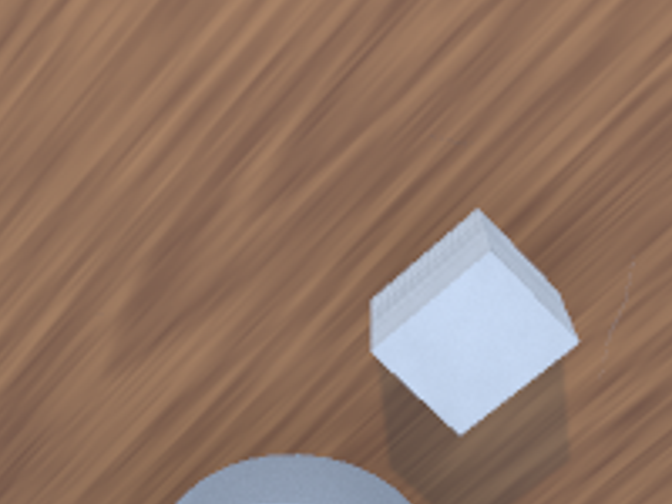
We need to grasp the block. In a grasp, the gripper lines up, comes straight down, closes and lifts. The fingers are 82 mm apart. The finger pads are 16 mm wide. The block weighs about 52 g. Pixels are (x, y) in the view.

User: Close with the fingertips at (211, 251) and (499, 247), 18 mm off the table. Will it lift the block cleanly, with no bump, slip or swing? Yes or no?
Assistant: No
